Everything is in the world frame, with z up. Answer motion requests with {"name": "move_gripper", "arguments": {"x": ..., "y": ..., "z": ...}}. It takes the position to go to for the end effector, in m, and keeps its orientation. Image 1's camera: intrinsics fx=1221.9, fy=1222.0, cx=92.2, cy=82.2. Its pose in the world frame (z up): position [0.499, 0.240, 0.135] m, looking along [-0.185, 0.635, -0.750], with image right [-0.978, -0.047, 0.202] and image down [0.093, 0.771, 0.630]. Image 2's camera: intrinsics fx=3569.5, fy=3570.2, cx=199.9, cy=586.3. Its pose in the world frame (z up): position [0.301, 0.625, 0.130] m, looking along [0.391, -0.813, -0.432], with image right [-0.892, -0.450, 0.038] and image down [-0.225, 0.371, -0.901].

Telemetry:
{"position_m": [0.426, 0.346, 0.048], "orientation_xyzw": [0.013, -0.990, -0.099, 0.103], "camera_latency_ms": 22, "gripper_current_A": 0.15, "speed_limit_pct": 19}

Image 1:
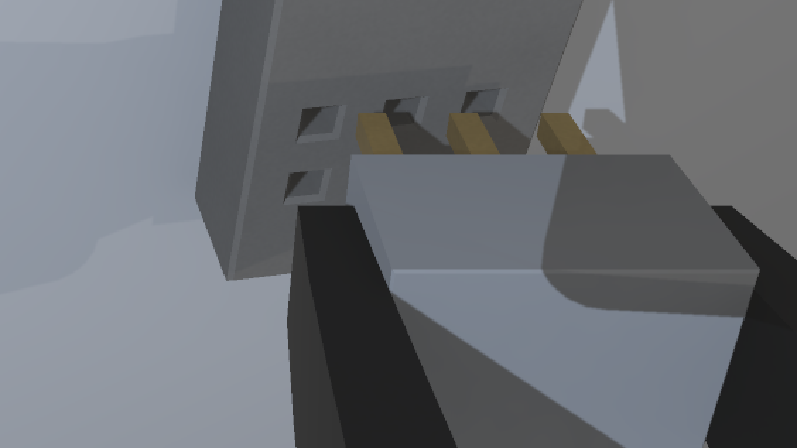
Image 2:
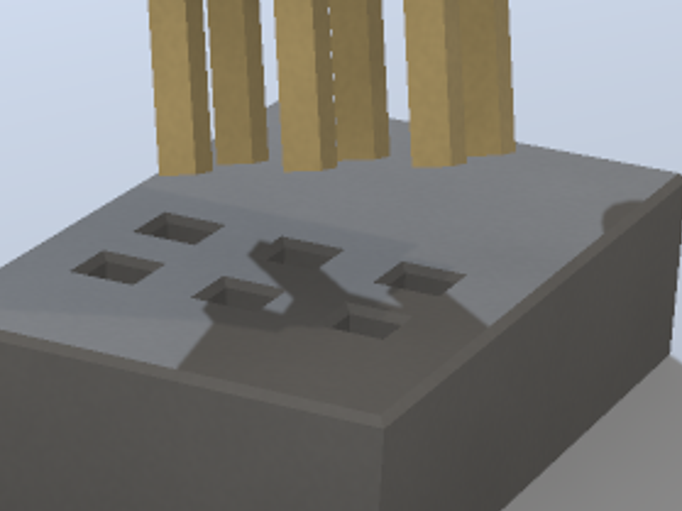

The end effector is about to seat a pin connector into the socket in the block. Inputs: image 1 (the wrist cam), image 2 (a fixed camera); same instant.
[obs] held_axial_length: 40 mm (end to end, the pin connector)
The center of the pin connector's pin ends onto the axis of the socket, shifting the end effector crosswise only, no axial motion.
{"name": "move_gripper", "arguments": {"x": 0.430, "y": 0.351, "z": 0.048}}

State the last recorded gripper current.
0.15 A
